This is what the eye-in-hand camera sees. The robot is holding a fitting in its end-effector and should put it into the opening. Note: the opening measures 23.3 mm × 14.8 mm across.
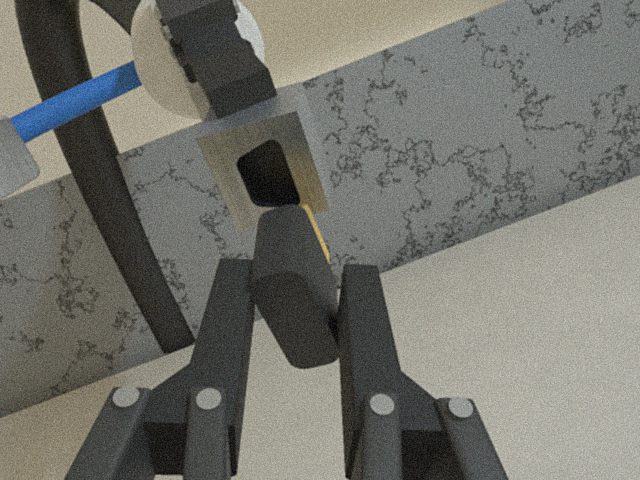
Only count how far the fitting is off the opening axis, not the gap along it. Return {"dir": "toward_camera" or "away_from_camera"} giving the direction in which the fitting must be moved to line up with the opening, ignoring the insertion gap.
{"dir": "toward_camera"}

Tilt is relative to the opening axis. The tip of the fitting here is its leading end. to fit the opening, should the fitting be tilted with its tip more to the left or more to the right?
right

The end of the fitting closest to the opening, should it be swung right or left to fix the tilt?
It should be swung right.

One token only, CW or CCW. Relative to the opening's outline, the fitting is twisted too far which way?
CCW

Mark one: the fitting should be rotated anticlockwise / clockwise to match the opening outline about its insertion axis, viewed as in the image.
clockwise

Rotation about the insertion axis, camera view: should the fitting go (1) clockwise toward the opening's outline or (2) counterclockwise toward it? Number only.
1

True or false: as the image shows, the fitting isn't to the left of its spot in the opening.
True

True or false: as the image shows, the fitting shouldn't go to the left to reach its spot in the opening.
False
